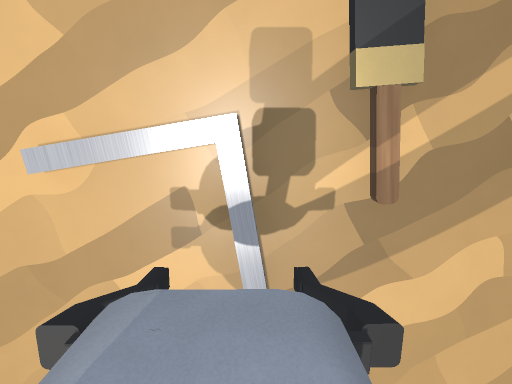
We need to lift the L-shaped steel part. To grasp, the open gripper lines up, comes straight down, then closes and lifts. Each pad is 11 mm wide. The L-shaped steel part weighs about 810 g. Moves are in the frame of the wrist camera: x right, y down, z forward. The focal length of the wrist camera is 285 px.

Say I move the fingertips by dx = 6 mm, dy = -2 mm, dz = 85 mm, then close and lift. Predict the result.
It swings in the fingers, since they grip too far from its center of mass.

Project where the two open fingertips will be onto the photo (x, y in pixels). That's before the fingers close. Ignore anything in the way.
(208, 242) and (286, 242)

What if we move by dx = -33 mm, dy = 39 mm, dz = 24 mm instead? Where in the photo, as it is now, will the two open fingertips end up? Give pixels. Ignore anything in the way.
(127, 331) and (233, 330)

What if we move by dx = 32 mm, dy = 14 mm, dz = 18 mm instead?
(234, 292) and (344, 291)
